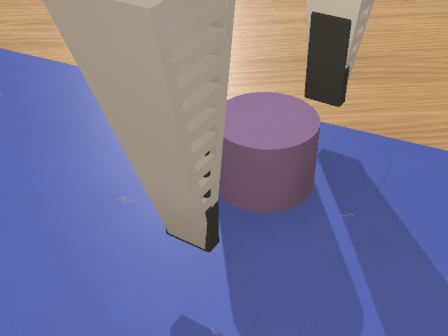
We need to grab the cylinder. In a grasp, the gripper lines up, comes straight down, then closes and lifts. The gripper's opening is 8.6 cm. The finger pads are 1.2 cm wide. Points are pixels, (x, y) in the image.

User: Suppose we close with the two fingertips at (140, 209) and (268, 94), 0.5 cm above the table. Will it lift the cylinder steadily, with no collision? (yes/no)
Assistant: no
